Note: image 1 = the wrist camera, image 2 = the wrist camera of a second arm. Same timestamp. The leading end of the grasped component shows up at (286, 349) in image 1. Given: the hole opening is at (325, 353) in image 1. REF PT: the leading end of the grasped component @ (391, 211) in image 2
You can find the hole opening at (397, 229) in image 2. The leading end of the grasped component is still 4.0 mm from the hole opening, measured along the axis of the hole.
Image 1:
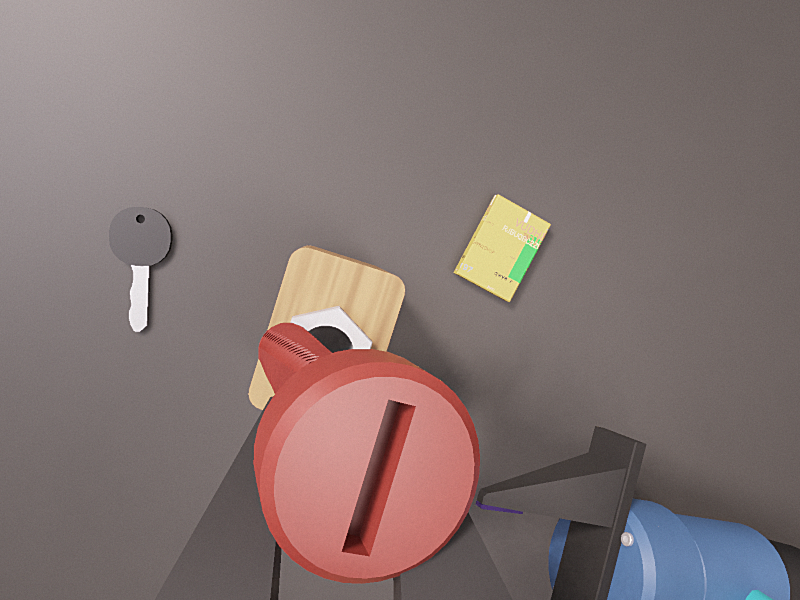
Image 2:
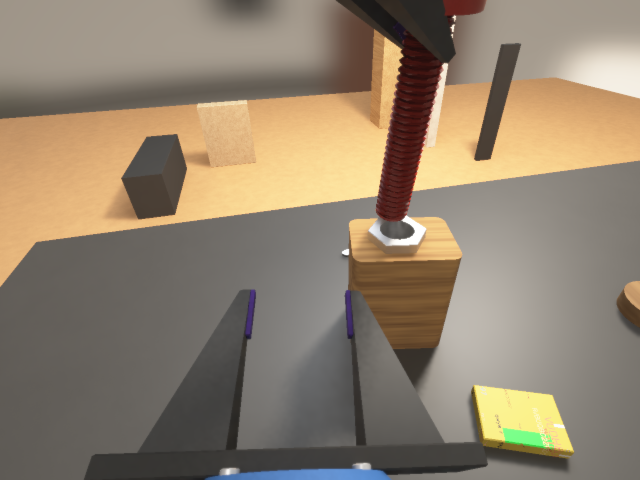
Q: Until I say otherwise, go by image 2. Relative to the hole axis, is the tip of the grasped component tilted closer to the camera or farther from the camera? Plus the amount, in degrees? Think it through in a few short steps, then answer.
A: If it were straight, the grasped component would be seen about 59° from end-on
It's seen about 51° from end-on
Its tail end leans 59 - 51 = 8° closer to the camera, so its tip points farther from the camera
Final answer: farther, 8°
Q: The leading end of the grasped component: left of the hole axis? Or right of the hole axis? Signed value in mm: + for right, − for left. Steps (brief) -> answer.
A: Tip at (391, 211), hole at (397, 229)
Gap along the axis ≈ 4.0 mm
Pushed straight in, it lands at (390, 217)
Its miss has a component of 8.0 px left
Scale that way ≈ 1.68 px/mm
Offset = 8.0 / 1.68 = 4.8 mm
Final answer: -4.8
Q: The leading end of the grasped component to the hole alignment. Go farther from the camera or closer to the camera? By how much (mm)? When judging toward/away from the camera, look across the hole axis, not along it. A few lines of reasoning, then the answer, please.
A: Tip at (391, 211), hole at (397, 229)
Gap along the axis ≈ 4.0 mm
Pushed straight in, it lands at (390, 217)
Its miss has a component of 11.5 px farther from the camera
Scale that way ≈ 0.89 px/mm
Offset = 11.5 / 0.89 = 12.9 mm
Final answer: closer, 12.9 mm
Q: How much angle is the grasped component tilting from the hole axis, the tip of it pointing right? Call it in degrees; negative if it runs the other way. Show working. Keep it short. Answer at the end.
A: Tip at (391, 211)
50 mm back along its center line: (406, 137)
If it were straight, that would be at (398, 130)
The difference has a component of 8.2 px right
At about 1.95 px/mm, that's 8.2 / 1.95 = 4.2 mm
Its tail end leans asin(4.2 / 50) = 5° that way, so its tip points left
Final answer: -5
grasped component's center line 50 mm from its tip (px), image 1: (309, 381)
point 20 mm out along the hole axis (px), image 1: (325, 364)
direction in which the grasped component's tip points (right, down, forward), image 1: [-0.30, -0.10, 0.95]
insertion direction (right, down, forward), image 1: [-0.13, -0.10, 0.99]
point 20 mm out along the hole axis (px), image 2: (400, 199)
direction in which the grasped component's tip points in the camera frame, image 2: [-0.04, 0.71, 0.71]
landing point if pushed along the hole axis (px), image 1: (286, 347)
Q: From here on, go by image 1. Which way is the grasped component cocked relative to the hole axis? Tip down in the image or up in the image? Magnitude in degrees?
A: 0°
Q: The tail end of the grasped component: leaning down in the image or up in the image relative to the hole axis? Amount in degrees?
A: 0°
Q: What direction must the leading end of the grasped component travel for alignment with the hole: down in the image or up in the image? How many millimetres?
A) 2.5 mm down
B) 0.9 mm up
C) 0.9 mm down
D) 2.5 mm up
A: A
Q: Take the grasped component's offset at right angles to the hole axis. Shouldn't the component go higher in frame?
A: No
